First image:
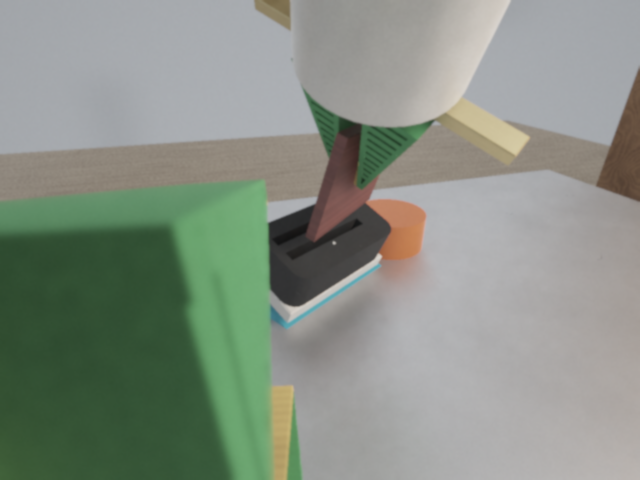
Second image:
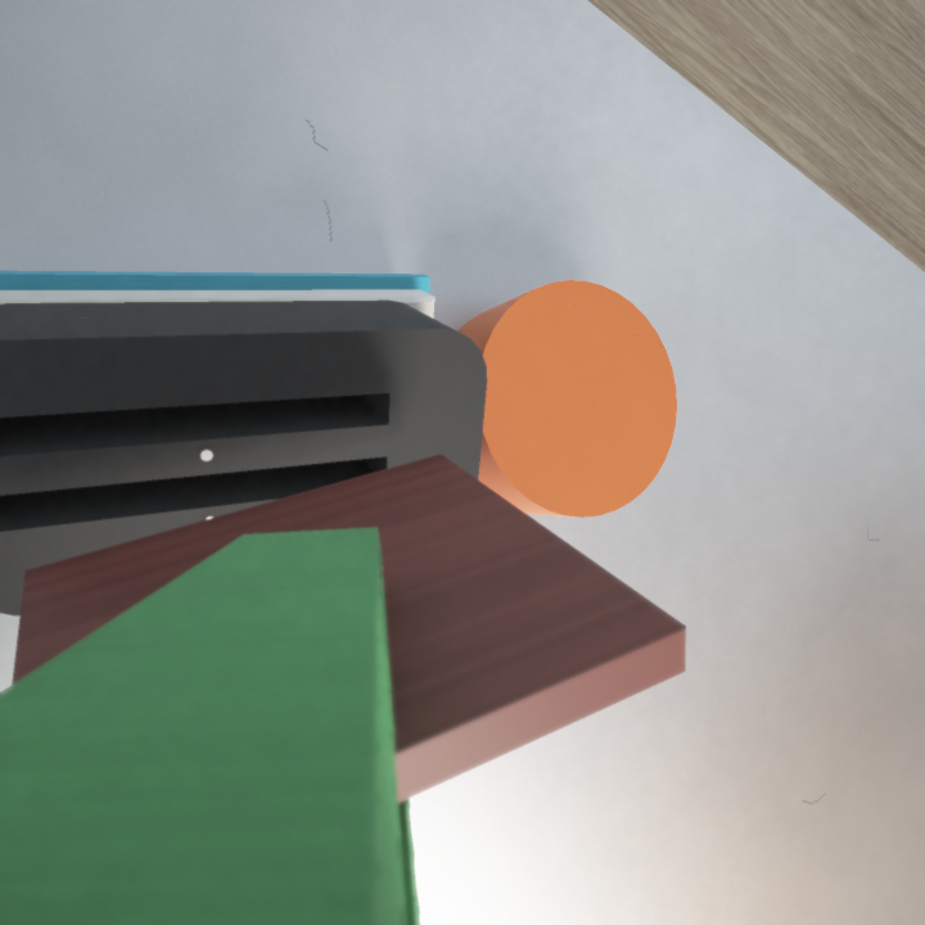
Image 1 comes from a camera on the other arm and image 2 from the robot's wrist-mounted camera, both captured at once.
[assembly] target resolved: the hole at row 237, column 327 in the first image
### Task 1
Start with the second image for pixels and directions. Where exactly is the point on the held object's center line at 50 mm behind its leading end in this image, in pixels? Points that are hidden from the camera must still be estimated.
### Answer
(354, 691)

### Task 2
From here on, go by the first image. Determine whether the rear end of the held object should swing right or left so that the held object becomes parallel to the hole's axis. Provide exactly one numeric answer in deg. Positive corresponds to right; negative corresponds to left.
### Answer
3

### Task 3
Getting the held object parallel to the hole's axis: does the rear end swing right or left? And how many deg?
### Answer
Right, 3 degrees

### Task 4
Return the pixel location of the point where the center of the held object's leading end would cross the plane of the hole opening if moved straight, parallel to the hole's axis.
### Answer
(332, 233)

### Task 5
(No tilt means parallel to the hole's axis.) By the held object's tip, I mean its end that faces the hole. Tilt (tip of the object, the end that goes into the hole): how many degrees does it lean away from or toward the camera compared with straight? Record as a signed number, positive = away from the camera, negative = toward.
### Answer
-2°

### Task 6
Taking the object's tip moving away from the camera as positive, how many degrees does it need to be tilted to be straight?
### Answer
2°

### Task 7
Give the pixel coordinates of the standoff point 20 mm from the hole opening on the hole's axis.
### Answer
(337, 214)

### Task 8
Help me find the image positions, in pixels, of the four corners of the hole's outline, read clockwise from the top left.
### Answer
(285, 253), (356, 218), (363, 223), (292, 260)

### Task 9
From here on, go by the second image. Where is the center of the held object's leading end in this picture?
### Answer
(257, 522)

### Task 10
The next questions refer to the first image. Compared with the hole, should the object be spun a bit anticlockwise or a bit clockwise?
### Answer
clockwise

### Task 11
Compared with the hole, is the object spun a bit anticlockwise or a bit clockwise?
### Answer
anticlockwise

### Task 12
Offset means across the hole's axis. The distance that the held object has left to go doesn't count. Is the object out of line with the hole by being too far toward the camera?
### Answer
No

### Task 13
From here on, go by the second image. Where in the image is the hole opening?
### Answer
(208, 491)

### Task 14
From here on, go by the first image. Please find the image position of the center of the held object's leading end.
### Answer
(340, 216)

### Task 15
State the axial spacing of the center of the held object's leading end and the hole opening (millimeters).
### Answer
15.7 mm

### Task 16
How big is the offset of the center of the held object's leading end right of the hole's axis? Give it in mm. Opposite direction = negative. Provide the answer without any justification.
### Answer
2.1

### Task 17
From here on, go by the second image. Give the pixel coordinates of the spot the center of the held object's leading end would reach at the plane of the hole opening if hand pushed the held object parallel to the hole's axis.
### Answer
(240, 484)

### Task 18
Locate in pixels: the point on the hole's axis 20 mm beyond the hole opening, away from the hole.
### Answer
(227, 541)

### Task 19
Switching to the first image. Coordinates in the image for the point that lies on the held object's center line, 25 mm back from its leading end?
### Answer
(352, 182)

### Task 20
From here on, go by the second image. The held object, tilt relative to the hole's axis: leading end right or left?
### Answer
Left

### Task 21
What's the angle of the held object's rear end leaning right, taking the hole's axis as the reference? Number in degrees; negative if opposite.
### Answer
2
